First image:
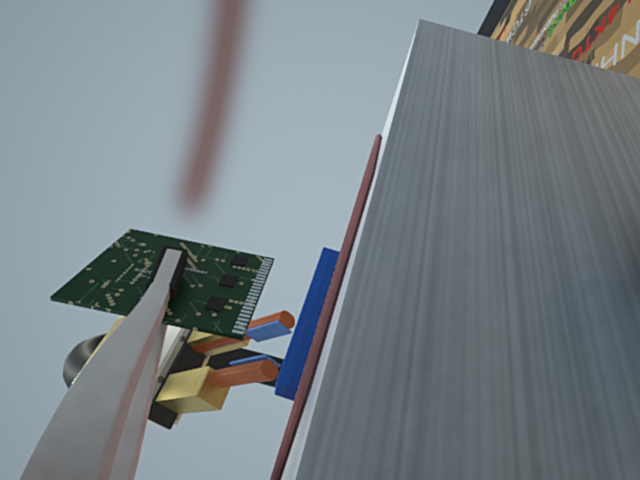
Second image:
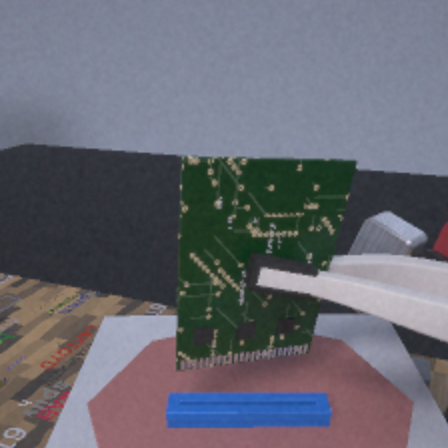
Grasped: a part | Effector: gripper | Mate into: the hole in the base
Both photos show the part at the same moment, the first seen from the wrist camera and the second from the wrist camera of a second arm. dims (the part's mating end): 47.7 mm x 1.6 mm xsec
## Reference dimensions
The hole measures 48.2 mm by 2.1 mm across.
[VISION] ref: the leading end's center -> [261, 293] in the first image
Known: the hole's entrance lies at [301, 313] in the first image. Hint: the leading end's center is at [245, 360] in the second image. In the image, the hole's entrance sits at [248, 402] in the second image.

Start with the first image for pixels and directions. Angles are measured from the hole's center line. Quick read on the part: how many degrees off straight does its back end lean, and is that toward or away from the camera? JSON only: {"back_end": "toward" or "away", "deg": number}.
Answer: {"back_end": "toward", "deg": 2.0}

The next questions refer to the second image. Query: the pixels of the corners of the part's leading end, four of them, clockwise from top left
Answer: [176, 368], [305, 351], [307, 353], [178, 371]

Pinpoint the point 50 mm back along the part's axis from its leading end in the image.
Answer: [267, 206]

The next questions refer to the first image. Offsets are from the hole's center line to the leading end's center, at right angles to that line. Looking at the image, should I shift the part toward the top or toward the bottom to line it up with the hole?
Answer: Shift it toward the bottom of the image.

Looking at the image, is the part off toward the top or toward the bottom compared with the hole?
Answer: It's off toward the top of the image.

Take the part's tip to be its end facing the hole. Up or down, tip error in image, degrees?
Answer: Up 5.8°

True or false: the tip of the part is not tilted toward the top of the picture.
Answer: False

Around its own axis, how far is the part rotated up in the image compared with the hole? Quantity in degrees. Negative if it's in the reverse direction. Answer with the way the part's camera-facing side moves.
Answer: +20.4

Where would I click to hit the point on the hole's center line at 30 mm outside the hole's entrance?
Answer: [223, 288]

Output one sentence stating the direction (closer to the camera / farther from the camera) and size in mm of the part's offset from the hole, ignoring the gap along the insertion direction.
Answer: The part is 1.5 mm closer to the camera.

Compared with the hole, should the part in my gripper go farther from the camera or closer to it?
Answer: It should go farther from the camera.

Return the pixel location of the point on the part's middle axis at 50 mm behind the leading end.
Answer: [126, 265]

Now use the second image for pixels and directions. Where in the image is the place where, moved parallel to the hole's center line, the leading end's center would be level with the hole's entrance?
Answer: [244, 397]

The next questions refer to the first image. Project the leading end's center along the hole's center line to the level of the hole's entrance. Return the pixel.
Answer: [302, 307]

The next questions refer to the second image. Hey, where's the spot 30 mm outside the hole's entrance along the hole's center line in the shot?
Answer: [249, 327]

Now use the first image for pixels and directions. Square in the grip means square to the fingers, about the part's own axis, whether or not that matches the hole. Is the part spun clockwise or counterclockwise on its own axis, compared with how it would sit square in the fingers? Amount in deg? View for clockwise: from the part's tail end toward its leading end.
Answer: Counterclockwise, 10.9°
